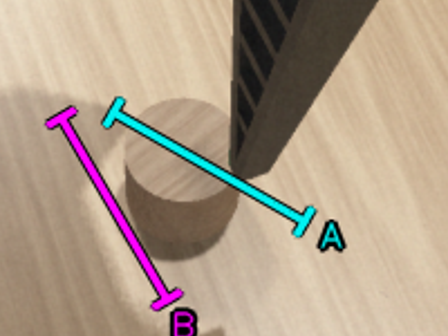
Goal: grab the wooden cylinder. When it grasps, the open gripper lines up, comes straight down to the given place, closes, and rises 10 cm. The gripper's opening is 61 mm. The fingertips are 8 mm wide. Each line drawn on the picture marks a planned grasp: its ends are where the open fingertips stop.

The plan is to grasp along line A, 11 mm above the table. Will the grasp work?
Yes.
